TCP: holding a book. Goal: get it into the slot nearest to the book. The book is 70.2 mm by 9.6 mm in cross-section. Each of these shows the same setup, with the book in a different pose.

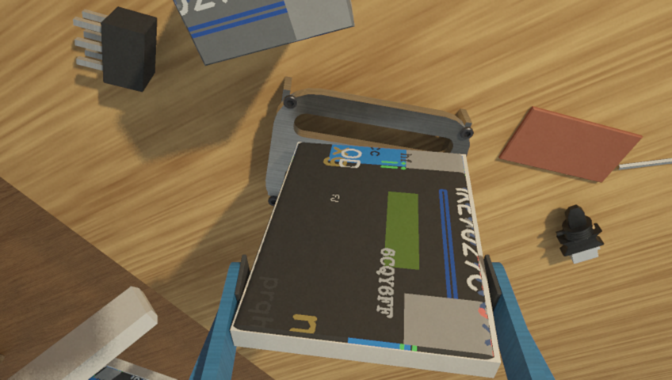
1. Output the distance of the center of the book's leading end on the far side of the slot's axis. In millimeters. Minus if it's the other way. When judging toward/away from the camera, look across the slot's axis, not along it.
0
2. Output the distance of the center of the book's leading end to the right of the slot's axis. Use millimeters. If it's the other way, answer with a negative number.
0
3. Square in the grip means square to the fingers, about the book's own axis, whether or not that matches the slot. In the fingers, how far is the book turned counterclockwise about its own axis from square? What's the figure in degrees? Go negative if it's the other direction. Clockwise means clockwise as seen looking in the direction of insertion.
-0.1
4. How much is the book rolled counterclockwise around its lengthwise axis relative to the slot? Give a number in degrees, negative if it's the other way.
12.2
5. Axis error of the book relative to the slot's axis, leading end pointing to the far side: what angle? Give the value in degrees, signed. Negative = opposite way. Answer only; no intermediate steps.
3.3
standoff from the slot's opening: 14 mm

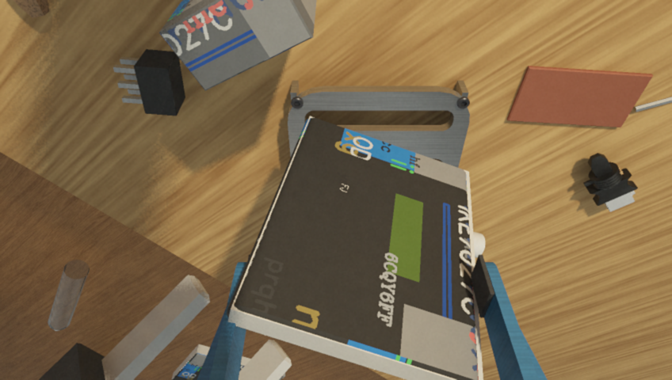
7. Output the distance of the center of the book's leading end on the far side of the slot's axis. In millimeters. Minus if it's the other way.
-9
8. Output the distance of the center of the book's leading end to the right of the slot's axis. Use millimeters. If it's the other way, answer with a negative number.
1
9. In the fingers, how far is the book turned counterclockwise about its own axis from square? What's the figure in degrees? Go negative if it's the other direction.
-16.2
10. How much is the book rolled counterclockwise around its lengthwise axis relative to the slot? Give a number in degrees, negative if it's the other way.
-16.2
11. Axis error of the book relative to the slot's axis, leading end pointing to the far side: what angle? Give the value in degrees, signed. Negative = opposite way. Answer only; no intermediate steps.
2.3
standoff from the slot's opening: 36 mm

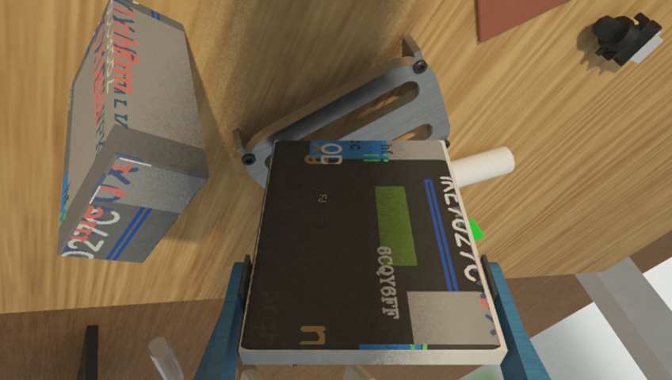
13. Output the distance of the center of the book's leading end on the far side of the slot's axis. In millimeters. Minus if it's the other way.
3
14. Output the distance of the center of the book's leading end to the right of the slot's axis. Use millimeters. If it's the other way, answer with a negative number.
3
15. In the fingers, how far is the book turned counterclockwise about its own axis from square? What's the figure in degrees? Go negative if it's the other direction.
0.0
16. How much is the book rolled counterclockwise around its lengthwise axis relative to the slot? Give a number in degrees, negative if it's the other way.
-24.3
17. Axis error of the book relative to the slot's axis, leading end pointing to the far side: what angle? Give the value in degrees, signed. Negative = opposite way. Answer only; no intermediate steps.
15.8
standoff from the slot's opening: 11 mm

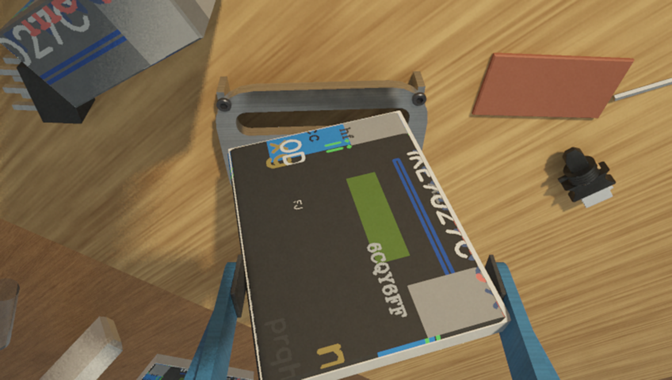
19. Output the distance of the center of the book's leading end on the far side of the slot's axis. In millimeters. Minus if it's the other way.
-2
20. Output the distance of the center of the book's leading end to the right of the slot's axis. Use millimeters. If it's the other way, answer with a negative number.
-3
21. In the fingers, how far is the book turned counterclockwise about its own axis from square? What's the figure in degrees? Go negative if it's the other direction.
3.7
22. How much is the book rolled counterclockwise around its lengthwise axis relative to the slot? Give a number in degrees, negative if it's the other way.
4.5
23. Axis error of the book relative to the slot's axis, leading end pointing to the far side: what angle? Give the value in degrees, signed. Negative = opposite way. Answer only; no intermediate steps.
-4.2
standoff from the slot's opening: 12 mm

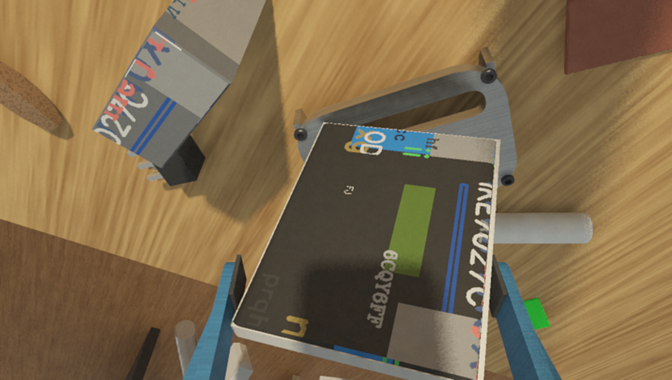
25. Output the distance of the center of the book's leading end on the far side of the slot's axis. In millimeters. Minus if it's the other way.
-1
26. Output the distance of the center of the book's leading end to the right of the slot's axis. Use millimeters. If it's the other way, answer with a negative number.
3
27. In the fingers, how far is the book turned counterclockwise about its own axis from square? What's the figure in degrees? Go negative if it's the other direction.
7.0
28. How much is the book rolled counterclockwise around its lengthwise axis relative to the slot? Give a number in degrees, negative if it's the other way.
-16.1
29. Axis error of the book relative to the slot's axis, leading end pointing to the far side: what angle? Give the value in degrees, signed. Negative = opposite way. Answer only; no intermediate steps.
-3.4
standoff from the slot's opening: 10 mm

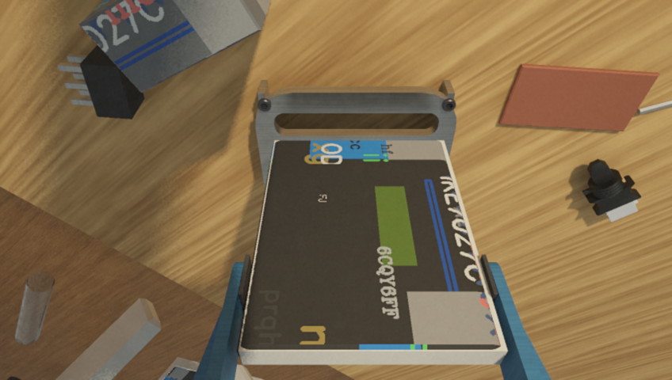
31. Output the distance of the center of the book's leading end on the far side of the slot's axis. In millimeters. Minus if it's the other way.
0
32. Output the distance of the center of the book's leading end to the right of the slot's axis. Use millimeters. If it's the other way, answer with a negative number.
0
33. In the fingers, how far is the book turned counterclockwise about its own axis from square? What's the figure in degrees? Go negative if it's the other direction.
0.0
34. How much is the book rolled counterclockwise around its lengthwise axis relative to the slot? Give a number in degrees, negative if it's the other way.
0.0
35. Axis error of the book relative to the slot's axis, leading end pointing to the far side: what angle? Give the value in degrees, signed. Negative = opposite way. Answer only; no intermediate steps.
0.0
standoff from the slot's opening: 17 mm
